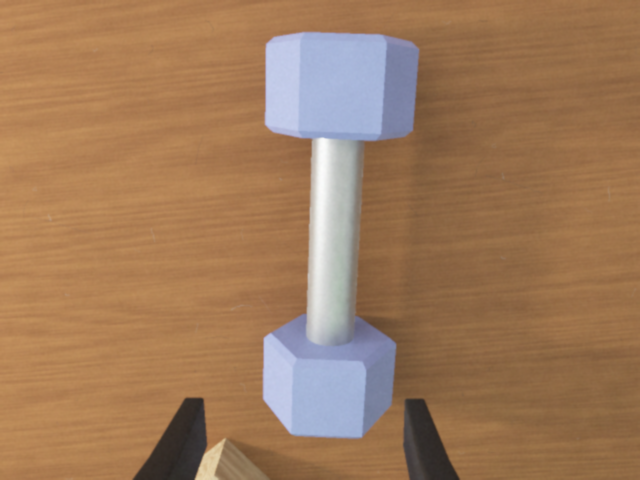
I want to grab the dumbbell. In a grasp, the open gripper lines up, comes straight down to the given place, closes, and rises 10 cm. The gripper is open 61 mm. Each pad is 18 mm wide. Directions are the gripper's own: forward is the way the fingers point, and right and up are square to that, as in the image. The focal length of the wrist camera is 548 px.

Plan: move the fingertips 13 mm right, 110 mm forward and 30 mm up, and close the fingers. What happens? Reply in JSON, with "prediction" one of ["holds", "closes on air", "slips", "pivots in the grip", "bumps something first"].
{"prediction": "holds"}
